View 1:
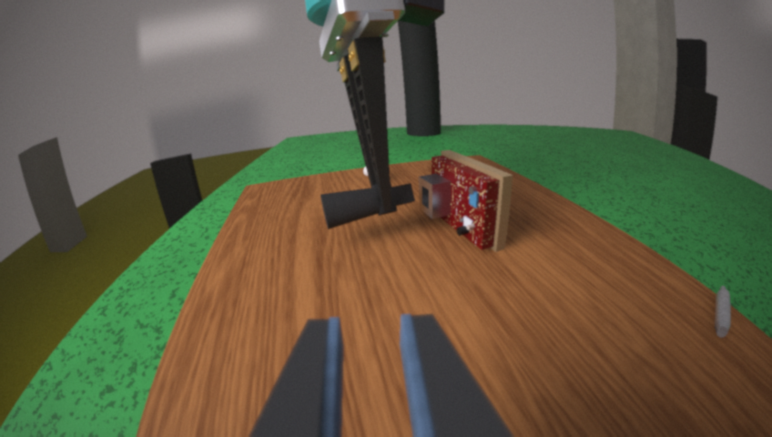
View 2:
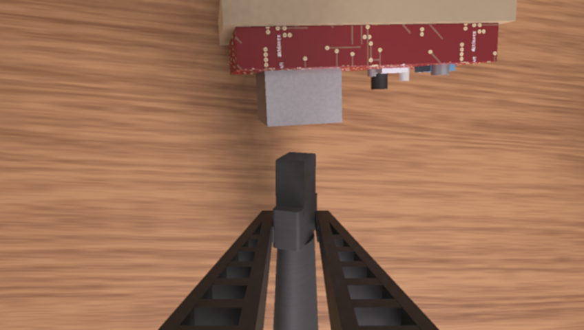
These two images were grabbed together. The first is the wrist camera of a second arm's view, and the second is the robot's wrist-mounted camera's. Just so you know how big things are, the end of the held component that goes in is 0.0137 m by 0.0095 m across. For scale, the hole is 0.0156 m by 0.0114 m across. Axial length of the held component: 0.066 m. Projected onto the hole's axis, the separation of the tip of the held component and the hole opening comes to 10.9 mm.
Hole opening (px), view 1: (425, 197)
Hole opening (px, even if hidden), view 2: (296, 120)
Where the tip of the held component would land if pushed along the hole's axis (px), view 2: (295, 122)
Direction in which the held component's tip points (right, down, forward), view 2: [0.00, -0.98, -0.22]
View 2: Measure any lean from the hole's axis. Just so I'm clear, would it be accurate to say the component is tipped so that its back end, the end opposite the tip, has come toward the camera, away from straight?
No
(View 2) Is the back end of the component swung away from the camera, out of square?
Yes
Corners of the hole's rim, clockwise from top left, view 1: (421, 185), (428, 189), (428, 209), (422, 204)
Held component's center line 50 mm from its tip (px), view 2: (296, 296)
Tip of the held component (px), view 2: (296, 156)
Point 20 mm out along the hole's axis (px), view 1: (401, 201)
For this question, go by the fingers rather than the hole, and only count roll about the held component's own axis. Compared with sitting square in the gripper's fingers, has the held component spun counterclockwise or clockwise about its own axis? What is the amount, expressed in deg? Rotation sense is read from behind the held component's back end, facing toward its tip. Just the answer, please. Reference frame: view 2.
Counterclockwise, 18 deg
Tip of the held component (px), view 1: (411, 192)
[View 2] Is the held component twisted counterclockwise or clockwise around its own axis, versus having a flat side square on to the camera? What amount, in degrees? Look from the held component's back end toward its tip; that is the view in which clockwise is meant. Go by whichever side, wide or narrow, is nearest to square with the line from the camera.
Counterclockwise, 17 deg
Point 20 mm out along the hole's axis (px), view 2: (298, 179)
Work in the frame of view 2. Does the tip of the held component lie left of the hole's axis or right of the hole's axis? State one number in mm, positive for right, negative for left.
-1
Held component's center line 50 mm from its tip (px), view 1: (346, 206)
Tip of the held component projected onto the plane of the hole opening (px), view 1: (424, 190)
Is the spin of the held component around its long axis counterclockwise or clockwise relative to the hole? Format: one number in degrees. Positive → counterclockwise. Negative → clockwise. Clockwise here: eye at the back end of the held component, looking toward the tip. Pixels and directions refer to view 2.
28
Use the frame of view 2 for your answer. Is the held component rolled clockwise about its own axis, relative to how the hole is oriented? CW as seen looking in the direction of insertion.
No
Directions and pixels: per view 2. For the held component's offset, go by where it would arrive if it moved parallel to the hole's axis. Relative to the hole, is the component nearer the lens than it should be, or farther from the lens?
Nearer
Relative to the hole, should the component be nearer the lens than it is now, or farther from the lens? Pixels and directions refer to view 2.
Farther
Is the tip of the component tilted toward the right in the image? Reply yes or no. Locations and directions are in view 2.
yes
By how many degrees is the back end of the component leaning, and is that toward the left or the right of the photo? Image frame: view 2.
2°, toward the left.
